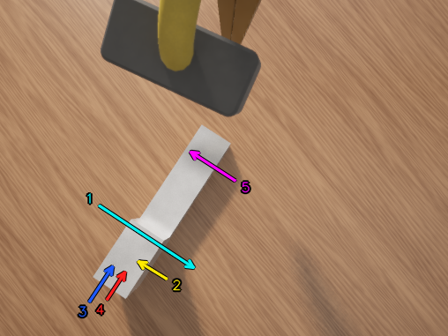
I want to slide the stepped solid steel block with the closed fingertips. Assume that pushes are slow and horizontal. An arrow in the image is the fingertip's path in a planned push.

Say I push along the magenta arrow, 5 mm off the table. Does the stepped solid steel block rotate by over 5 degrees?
Yes.
